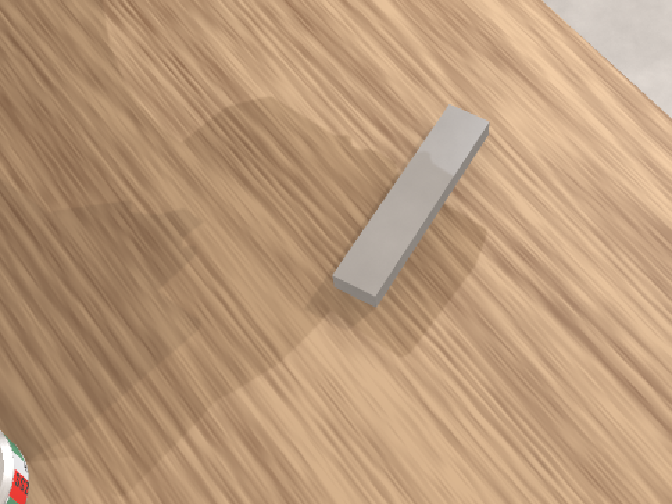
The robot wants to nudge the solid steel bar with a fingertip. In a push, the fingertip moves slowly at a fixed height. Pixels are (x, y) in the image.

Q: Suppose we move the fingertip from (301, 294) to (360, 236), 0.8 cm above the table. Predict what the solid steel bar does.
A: It slides along with almost no turn.
